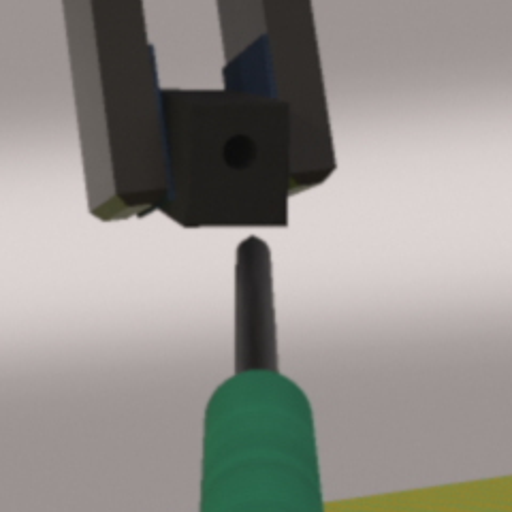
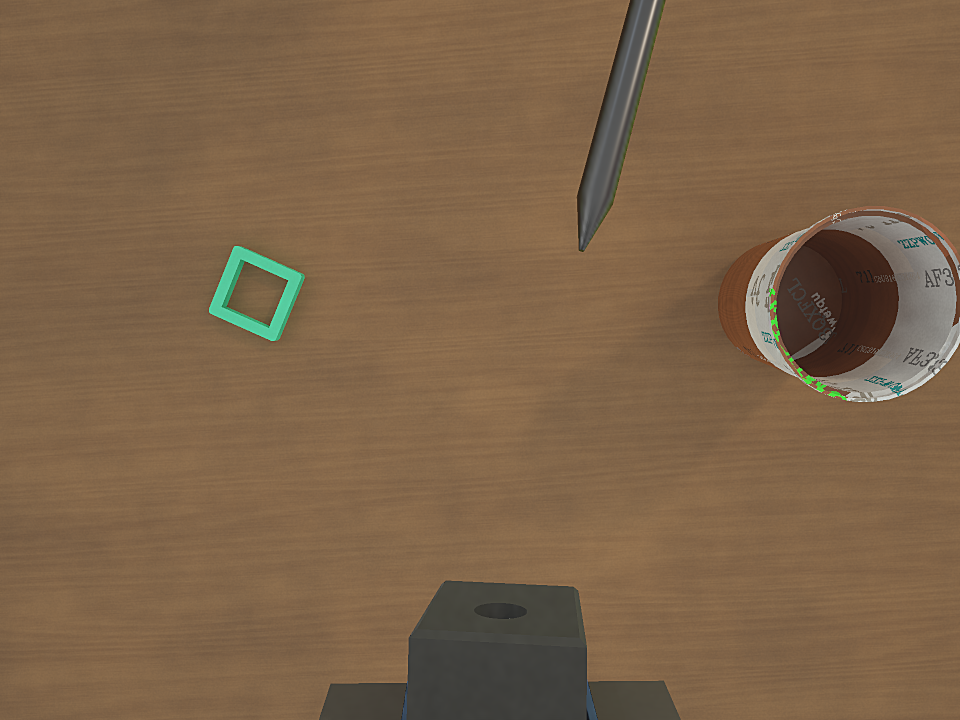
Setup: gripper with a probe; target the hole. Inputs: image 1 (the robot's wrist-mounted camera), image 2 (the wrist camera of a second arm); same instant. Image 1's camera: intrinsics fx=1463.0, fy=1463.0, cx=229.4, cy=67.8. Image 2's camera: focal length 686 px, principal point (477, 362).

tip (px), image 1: (252, 237)
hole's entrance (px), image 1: (240, 152)
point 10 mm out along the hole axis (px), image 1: (263, 161)
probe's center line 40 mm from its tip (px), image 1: (258, 433)
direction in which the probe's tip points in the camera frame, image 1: [0.00, -0.20, 0.98]
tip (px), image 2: (581, 250)
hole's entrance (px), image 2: (500, 610)
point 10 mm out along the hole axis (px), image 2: (503, 476)
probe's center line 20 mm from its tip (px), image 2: (634, 49)
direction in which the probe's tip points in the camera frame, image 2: [-0.27, 0.94, -0.21]
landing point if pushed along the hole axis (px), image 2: (577, 595)
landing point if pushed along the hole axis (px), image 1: (186, 198)

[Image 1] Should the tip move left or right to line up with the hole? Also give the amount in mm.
right, 6.1 mm

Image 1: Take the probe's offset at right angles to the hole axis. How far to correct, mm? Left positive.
-6.1 mm

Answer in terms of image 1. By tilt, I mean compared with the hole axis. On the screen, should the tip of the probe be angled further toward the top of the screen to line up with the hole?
No

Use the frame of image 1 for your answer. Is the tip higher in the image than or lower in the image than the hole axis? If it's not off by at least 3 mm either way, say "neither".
lower

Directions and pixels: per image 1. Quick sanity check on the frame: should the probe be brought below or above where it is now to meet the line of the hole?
Above
